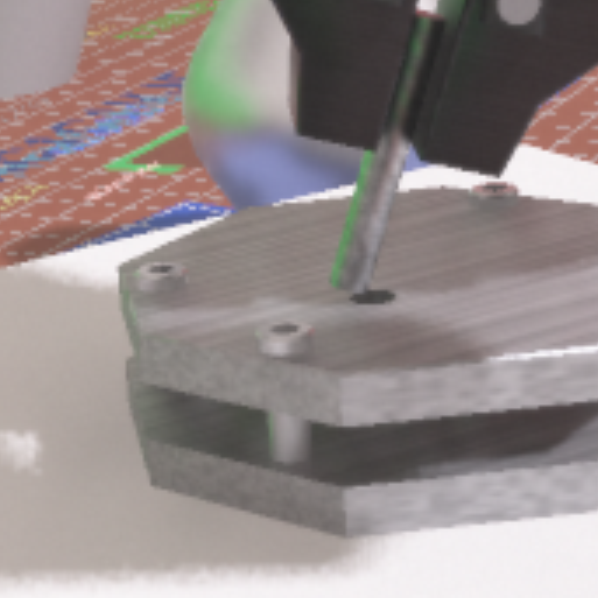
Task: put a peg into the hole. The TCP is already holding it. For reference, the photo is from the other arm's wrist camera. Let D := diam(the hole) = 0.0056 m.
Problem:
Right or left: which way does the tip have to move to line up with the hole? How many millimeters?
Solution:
right, 2.9 mm
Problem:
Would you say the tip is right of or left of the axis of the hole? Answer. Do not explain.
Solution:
left
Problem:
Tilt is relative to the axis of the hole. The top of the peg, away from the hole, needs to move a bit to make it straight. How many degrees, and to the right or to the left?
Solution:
17° to the left
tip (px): (348, 286)
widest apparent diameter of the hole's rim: 46 px
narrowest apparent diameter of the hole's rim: 15 px
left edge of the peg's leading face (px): (329, 281)
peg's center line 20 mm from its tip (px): (392, 130)
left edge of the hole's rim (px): (350, 298)
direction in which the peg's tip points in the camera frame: [-0.19, 0.90, 0.39]
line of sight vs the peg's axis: 74°
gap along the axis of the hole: 1.7 mm
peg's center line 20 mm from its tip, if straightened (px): (343, 127)
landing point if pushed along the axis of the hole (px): (349, 299)
